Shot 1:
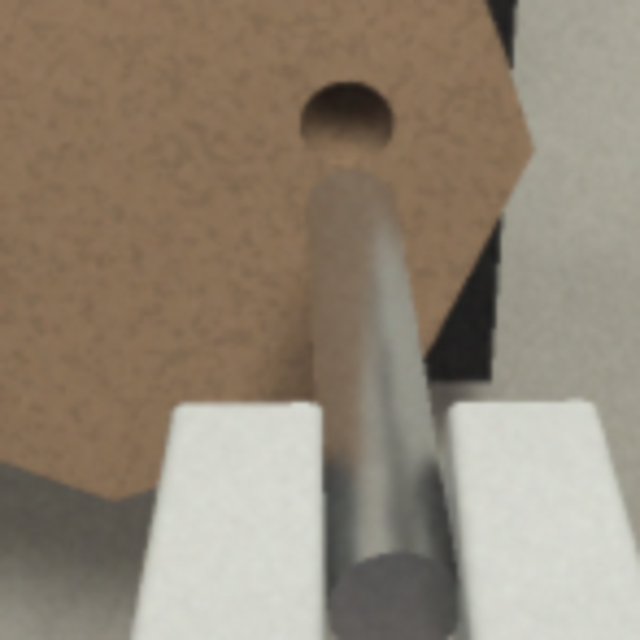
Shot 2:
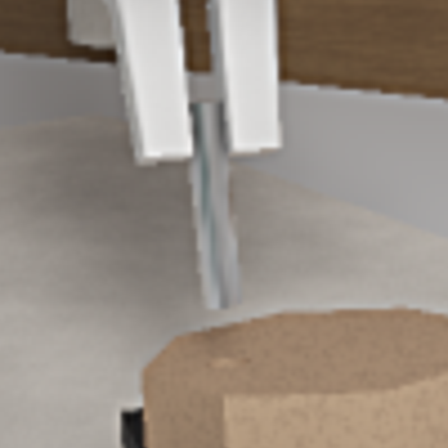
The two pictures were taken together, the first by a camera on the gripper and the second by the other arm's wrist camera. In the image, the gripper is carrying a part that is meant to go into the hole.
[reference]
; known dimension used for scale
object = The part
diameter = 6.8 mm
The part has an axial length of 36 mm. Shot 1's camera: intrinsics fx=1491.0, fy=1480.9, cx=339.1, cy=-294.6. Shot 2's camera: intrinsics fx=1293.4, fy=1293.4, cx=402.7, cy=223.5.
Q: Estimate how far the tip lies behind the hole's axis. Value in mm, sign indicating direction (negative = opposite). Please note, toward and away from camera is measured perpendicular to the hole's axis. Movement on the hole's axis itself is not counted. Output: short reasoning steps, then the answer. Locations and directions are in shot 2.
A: Shot 2: tip at [223, 304], hole at [228, 362]
Shot 1: tip at [351, 210], hole at [347, 123]
Let g be the gap along the axis, d the offset away from shot 2's camera, and s the offset to the right in shot 2
s ≈ -0.2 mm
In shot 2 it looks 10.3 mm out along the axis: 0.97 g + 0.24 d = 10.3
In shot 1 it looks 6.2 mm out along the axis: 0.49 g + 0.84 d - 0.25 s = 6.2
Solving: g = 10.3 mm, d = 1.3 mm
Answer: +1.3
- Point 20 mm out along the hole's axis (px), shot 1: [357, 274]
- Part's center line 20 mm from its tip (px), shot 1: [371, 395]
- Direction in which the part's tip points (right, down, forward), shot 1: [-0.05, -0.23, 0.97]
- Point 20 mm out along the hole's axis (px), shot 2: [220, 251]
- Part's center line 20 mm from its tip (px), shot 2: [212, 192]
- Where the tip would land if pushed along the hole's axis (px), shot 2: [227, 361]
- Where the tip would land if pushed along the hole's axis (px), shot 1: [346, 139]
